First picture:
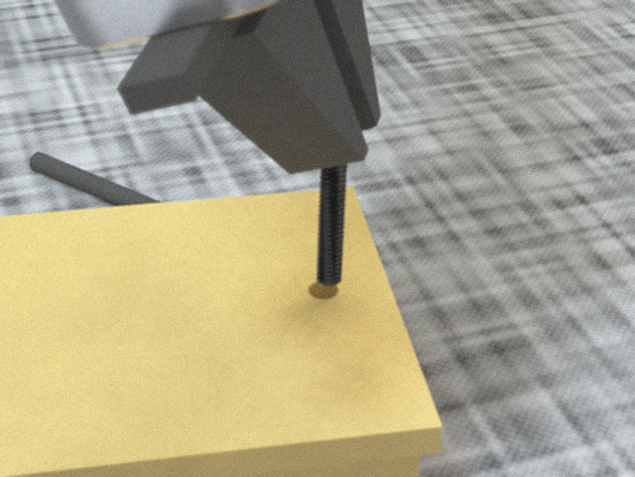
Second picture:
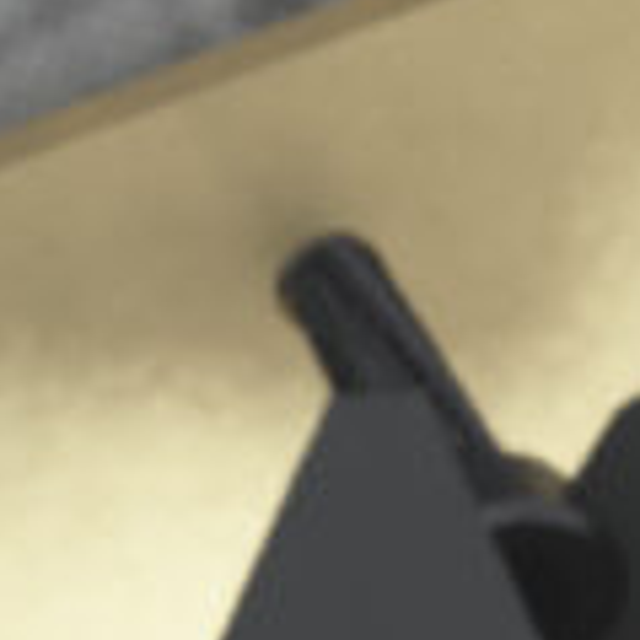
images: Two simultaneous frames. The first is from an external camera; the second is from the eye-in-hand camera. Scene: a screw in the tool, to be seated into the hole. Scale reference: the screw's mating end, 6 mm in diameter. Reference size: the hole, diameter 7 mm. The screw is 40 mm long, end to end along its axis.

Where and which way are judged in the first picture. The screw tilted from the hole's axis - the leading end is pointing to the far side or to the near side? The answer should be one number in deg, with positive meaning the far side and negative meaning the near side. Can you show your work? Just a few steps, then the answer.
Leading end at [328, 280]
20 mm back along its center line: [332, 200]
If it were straight, that would be at [330, 205]
The difference has a component of 4.6 px to the far side
At about 2.49 px/mm, that's 4.6 / 2.49 = 1.8 mm
Its rear end leans asin(1.8 / 20) = 5° that way, so its leading end points to the near side
So: -5
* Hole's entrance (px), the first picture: [323, 290]
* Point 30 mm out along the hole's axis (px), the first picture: [325, 175]
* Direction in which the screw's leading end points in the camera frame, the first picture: [-0.04, 0.87, 0.49]
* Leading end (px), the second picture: [334, 281]
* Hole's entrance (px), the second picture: [330, 284]
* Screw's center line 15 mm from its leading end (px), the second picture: [386, 375]
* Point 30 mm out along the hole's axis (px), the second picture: [505, 497]
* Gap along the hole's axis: 2.5 mm
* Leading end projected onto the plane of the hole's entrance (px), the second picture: [323, 268]
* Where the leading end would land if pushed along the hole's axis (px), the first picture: [328, 289]
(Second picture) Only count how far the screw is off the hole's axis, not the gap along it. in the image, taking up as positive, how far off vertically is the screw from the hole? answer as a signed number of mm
+1.1 mm
